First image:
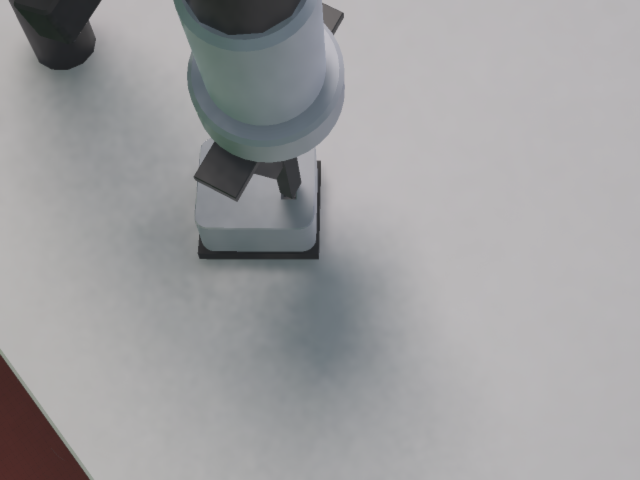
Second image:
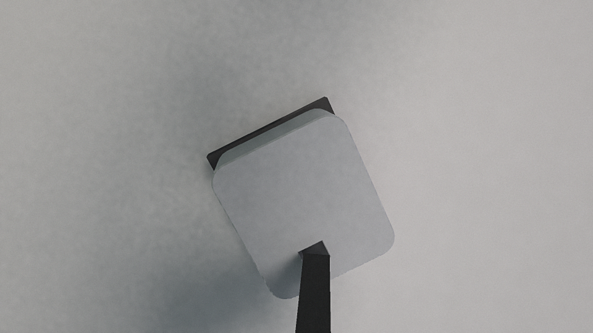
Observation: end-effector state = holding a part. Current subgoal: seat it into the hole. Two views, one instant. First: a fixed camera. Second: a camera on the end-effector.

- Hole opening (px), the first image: (288, 190)
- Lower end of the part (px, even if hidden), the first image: (290, 188)
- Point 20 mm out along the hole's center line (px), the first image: (286, 173)
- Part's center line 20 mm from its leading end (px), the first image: (288, 178)
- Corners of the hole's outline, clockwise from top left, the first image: (281, 181), (296, 181), (295, 199), (280, 199)
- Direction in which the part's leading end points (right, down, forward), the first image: [0.03, 0.24, 0.97]
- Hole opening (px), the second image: (314, 254)
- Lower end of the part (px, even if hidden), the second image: (316, 261)
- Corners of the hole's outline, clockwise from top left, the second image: (298, 252), (322, 240), (330, 256), (306, 268)
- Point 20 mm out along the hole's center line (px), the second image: (321, 277)
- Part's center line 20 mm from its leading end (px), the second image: (314, 288)
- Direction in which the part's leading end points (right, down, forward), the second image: [0.09, -0.31, 0.95]
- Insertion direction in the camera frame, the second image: [-0.10, -0.22, 0.97]
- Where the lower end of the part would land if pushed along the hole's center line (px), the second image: (315, 257)
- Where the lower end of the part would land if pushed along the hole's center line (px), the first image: (291, 190)
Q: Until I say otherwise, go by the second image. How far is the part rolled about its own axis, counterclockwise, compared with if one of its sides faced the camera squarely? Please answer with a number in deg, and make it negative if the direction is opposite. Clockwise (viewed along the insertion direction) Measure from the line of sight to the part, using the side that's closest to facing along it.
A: -1
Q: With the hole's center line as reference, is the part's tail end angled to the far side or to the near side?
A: Far side
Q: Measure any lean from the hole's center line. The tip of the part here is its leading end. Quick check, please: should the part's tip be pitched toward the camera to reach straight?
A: No
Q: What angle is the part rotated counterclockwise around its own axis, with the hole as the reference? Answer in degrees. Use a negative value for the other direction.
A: -28
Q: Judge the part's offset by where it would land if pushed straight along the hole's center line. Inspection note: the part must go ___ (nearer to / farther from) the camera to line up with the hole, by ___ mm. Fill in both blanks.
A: Nearer to, 2 mm
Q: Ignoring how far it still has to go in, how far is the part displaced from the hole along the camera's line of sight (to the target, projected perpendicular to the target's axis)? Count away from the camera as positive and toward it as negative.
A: +2 mm
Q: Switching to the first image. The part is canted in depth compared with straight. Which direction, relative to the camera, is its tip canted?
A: Away from the camera
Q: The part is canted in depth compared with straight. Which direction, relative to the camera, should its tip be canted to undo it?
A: Toward the camera
